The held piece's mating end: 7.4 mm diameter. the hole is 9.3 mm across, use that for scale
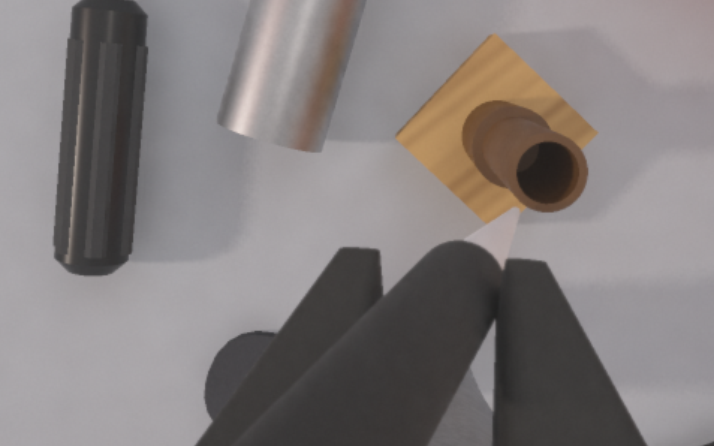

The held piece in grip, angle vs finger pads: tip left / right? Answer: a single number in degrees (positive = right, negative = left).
11
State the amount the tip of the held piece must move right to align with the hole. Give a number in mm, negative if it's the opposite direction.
5.0
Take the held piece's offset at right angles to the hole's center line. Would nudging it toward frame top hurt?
No
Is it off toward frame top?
No
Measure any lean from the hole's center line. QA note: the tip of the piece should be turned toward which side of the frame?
Left
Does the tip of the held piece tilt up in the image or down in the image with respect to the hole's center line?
Up
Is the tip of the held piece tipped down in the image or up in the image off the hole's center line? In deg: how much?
Up, 2°
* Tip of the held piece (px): (515, 212)
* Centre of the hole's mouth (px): (547, 172)
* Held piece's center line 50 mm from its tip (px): (443, 307)
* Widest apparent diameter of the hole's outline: 63 px
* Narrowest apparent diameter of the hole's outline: 62 px
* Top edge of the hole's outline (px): (548, 141)
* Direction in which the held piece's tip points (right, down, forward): [0.24, -0.12, 0.96]
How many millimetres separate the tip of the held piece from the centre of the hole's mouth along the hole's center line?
Hard to tell when looking along the axis: probably 0 to 13 mm. A side view would help.
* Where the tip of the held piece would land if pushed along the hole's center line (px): (513, 210)
